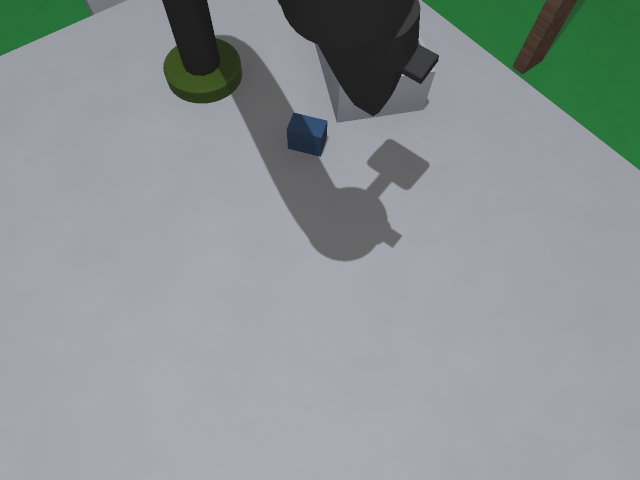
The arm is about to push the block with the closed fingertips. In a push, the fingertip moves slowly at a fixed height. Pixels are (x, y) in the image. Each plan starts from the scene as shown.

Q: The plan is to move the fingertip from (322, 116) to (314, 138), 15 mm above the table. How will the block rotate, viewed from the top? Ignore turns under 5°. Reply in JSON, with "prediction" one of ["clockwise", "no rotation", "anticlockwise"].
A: {"prediction": "clockwise"}

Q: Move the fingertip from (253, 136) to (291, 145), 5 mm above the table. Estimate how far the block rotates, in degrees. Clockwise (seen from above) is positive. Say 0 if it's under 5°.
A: -19

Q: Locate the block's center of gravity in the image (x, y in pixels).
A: (307, 135)

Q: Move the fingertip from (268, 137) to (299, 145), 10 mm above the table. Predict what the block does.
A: It slides, and turns counterclockwise by about 35° (seen from above).

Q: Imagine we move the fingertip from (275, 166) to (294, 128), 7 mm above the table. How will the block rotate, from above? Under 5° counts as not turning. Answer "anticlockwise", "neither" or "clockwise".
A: clockwise

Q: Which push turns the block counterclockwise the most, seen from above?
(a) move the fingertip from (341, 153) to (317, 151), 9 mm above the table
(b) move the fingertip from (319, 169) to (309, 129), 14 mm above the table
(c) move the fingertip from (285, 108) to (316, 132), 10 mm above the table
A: (b)
